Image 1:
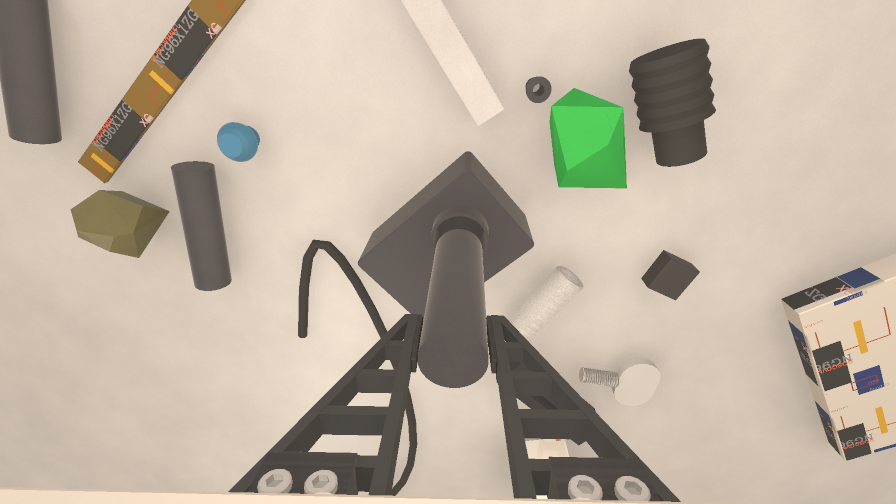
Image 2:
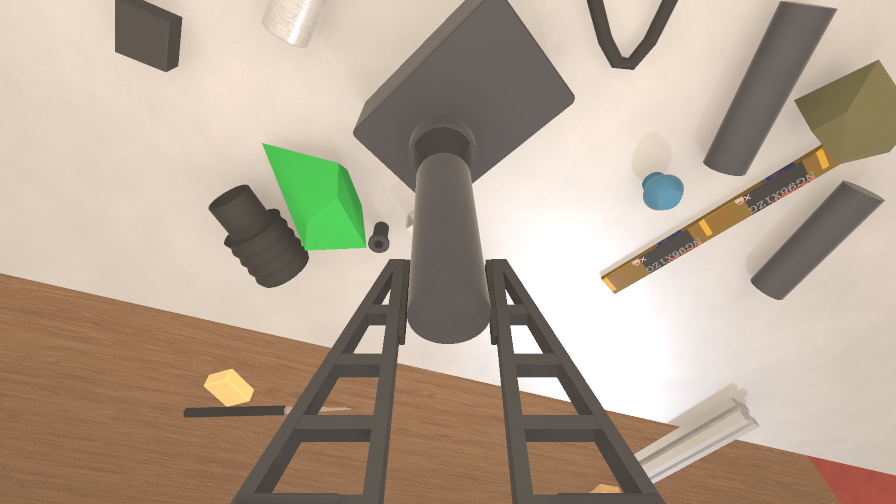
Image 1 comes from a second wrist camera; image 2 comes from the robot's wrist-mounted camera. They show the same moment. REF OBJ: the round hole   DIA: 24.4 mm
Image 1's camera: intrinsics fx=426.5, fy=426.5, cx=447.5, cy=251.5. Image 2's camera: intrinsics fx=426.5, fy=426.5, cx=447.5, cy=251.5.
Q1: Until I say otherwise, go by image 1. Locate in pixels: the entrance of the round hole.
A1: (459, 240)
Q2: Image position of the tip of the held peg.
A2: (459, 250)
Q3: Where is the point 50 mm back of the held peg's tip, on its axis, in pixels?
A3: (455, 317)
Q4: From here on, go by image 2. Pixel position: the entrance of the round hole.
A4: (442, 157)
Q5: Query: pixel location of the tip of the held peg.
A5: (443, 178)
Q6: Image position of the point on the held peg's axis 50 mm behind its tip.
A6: (446, 260)
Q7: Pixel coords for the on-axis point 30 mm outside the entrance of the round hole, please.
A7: (444, 193)
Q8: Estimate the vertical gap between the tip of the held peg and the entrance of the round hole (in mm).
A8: 14.2 mm
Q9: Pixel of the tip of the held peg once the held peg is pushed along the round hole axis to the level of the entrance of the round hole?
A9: (442, 161)
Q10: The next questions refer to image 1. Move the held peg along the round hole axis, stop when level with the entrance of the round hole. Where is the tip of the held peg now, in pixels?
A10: (459, 236)
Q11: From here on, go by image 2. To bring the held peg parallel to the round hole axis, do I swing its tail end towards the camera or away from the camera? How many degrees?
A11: towards, 1°
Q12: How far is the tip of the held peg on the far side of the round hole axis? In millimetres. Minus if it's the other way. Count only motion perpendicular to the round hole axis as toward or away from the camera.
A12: +2.0
